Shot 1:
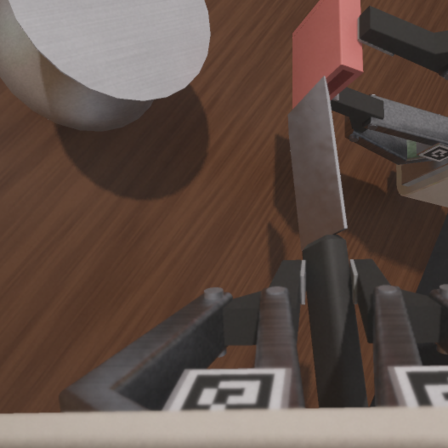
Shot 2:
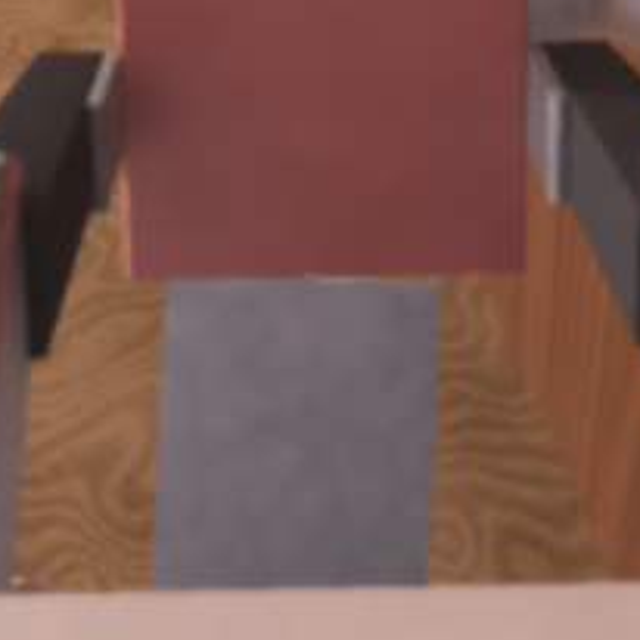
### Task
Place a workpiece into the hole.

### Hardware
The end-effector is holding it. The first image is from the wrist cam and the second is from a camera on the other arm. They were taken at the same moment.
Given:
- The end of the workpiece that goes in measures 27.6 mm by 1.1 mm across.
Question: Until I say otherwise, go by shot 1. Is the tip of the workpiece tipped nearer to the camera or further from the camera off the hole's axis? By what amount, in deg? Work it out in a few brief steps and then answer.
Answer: Tip at (305, 96)
50 mm back along its center line: (321, 230)
If it were straight, that would be at (306, 232)
The difference has a component of 0.6 px nearer to the camera
At about 0.73 px/mm, that's 0.6 / 0.73 = 0.8 mm
Its back end leans asin(0.8 / 50) = 1° that way, so its tip points further from the camera
Final answer: 1° further
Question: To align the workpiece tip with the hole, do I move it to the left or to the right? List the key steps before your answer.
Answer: Tip at (305, 96), hole at (325, 92)
Gap along the axis ≈ 5.5 mm
Pushed straight in, it lands at (305, 82)
Its miss has a component of 19.9 px to the left
Scale that way ≈ 2.72 px/mm
Offset = 19.9 / 2.72 = 7.3 mm
Final answer: Right
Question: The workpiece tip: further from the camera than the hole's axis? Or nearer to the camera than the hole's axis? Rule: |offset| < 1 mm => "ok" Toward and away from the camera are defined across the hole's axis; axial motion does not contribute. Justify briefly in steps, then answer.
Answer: Shot 1: tip at (305, 96), hole at (325, 92)
Shot 2: tip at (303, 277), hole at (325, 258)
Let g be the gap along the axis, d the offset away from shot 1's camera, and s the offset to the right in shot 1
s ≈ -7.3 mm
In shot 1 it looks 1.3 mm out along the axis: 0.86 g + 0.51 d + 0.01 s = 1.3
In shot 2 it looks -2.2 mm across the axis (right is positive): 0.87 d - 0.49 s = -2.2
Solving: g = 5.5 mm, d = -6.6 mm
Final answer: Nearer
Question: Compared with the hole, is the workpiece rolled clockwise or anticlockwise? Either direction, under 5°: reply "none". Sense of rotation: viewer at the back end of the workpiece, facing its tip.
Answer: none
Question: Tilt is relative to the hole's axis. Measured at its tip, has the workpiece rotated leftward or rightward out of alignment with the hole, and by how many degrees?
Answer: Leftward, 6°
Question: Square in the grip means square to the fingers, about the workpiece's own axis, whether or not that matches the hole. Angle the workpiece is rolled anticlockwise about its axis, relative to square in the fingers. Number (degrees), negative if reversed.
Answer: -31
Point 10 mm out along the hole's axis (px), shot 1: (325, 116)
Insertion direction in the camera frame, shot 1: [-0.01, -0.97, 0.24]
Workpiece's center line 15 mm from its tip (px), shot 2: (296, 423)
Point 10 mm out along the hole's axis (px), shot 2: (326, 359)
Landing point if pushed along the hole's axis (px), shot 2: (302, 224)
